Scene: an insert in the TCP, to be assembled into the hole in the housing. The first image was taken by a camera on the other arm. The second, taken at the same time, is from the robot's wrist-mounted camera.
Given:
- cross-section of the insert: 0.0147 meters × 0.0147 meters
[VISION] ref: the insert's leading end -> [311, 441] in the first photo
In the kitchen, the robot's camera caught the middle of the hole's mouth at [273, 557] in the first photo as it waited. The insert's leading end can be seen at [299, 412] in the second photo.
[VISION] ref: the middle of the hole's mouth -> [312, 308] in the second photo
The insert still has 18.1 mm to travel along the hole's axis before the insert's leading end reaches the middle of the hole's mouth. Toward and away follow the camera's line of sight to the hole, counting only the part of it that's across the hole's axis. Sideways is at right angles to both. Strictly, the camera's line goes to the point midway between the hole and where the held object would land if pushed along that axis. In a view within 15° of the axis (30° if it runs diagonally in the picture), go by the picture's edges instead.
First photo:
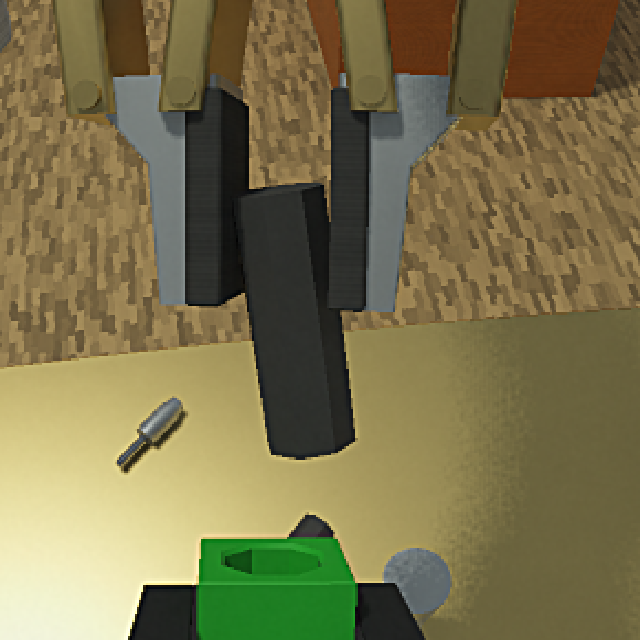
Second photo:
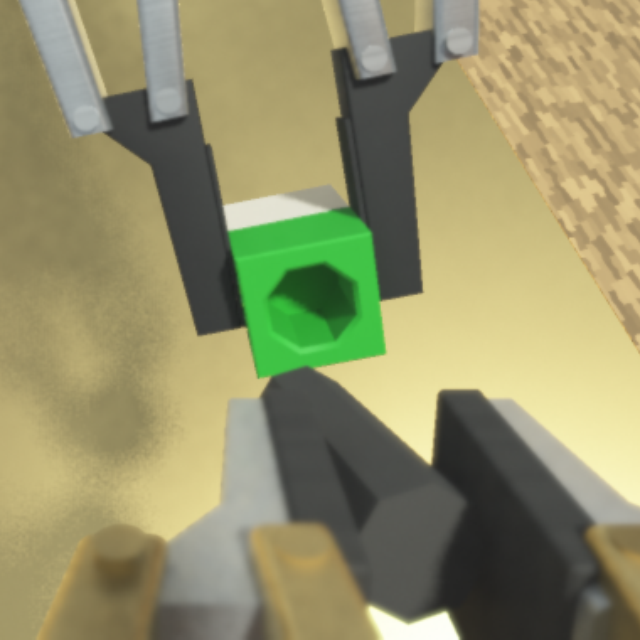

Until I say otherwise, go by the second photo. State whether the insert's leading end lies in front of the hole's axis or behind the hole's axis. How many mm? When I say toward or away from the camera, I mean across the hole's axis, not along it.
behind, 7.9 mm
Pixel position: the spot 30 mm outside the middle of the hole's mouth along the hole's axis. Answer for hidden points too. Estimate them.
[351, 392]
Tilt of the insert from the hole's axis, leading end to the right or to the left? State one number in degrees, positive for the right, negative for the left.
-11
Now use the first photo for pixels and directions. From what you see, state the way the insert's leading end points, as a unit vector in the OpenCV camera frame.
[0.16, 0.92, 0.36]
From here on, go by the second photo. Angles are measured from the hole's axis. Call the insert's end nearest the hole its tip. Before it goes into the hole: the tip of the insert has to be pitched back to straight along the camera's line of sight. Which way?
Toward the lens
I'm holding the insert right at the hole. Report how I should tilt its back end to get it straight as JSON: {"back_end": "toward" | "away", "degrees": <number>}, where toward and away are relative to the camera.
{"back_end": "away", "degrees": 8}
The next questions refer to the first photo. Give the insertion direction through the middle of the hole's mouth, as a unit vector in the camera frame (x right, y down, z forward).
[0.00, 0.98, 0.20]
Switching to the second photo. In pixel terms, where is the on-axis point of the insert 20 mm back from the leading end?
[342, 462]
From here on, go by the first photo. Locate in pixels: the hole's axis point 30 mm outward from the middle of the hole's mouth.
[275, 379]
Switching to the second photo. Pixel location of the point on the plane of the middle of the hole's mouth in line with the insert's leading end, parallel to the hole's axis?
[283, 360]
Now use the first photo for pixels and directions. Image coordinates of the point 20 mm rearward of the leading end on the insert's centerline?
[296, 330]
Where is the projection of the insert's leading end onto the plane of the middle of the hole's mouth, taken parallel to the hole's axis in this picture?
[309, 541]
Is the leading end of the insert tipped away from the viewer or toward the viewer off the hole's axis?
away
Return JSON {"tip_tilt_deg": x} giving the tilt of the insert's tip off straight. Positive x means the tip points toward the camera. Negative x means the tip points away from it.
{"tip_tilt_deg": -11}
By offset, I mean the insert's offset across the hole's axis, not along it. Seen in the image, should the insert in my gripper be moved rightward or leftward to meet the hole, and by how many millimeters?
Leftward, 6.1 mm
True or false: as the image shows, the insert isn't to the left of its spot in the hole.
True
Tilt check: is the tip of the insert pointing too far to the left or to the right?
right
